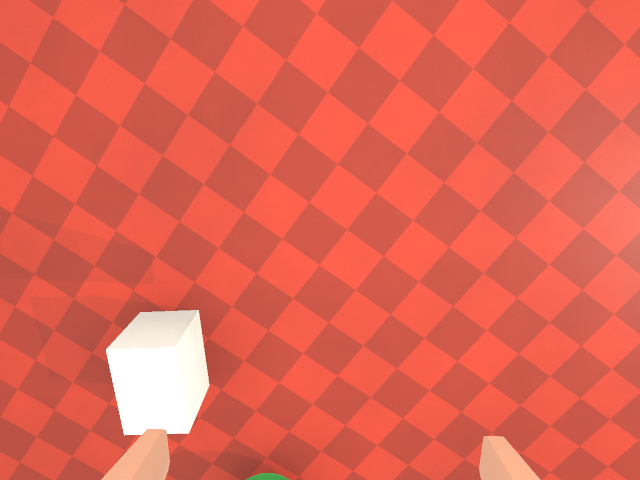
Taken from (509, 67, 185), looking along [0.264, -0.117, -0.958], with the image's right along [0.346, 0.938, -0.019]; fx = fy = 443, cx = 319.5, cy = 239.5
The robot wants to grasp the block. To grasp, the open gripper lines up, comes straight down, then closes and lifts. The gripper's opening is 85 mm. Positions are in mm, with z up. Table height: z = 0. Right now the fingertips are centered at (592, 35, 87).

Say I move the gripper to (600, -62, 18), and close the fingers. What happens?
It's held firmly, and lifts cleanly.

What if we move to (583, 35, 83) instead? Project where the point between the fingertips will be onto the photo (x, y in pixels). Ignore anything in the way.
(313, 415)

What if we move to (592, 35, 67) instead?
(324, 404)

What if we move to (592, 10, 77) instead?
(246, 449)

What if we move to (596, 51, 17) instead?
(365, 324)
